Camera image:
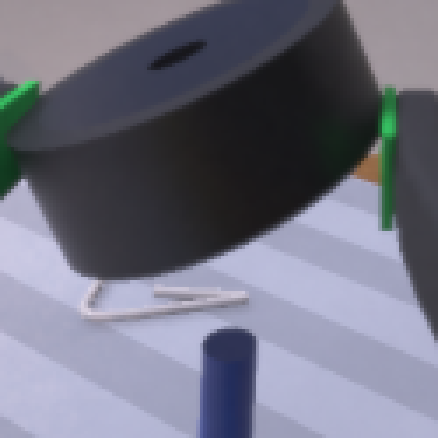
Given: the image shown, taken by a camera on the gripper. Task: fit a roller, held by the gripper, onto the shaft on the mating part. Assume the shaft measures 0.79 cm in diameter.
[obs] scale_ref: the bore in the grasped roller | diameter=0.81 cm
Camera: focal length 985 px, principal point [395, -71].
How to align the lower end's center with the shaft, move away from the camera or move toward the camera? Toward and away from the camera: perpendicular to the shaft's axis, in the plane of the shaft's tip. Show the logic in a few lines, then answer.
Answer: Lower end at [231, 175], shaft at [230, 344]
Gap along the axis ≈ 27.1 mm
Pushed straight on, it lands at [223, 356]
Its miss has a component of 12.5 px toward the camera
Scale that way ≈ 4.45 px/mm
Offset = 12.5 / 4.45 = 2.8 mm
Final answer: away
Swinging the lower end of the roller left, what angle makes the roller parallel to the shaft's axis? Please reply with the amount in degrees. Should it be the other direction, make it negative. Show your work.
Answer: Lower end at [231, 175]
10 mm back along its center line: [201, 109]
If it were straight, that would be at [234, 104]
The difference has a component of 33.0 px left
At about 7.75 px/mm, that's 33.0 / 7.75 = 4.3 mm
Its tail end leans asin(4.3 / 10) = 25° that way, so its lower end points right
Final answer: 25
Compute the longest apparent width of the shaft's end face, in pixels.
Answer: 56 px
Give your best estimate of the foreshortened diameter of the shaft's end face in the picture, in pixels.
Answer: 34 px
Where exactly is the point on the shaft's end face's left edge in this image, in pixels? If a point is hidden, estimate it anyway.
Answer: [201, 344]
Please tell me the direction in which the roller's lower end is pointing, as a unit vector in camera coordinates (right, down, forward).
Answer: [0.36, 0.91, 0.20]
